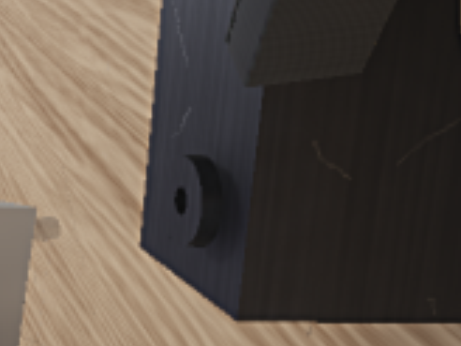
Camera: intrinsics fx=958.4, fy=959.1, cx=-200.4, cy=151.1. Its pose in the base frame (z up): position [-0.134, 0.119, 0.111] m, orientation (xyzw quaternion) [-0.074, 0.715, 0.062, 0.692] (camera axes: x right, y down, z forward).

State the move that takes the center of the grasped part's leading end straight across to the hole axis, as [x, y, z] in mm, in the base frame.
[26.2, 2.4, 0.0]
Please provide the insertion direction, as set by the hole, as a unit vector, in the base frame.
[0.00, 0.00, -1.00]
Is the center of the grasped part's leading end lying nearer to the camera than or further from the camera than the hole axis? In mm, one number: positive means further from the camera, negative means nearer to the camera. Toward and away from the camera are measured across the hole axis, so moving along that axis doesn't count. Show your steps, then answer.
Tip at [55, 227], hole at [180, 200]
Gap along the axis ≈ 28.6 mm
Pushed straight in, it lands at [263, 230]
Its miss has a component of 81.4 px nearer to the camera
Scale that way ≈ 3.13 px/mm
Offset = 81.4 / 3.13 = 26.0 mm
So: -26.0
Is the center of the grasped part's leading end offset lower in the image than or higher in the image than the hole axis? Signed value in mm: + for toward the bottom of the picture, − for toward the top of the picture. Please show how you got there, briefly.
Tip at [55, 227], hole at [180, 200]
Gap along the axis ≈ 28.6 mm
Pushed straight in, it lands at [263, 230]
Its miss has a component of 28.3 px toward the bottom of the picture
Scale that way ≈ 6.67 px/mm
Offset = 28.3 / 6.67 = 4.2 mm
So: 4.2
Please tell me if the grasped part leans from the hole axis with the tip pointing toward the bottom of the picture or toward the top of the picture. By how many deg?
Hard to tell from this view: somewhere between 30° up and 0°. A closer look or another angle would help.
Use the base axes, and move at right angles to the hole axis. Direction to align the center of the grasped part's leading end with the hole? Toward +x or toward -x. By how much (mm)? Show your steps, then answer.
Move toward the bottom of the picture ≈ -4.2 mm, along [-0.25, 0.97, 0.00]
Move further from the camera ≈ 26.0 mm, along [0.97, 0.25, 0.00]
x: -4.2 × -0.25 + 26.0 × 0.97 = 26.3 mm
So: +x, 26.3 mm
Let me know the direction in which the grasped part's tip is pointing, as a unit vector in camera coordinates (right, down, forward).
[0.99, -0.05, 0.16]
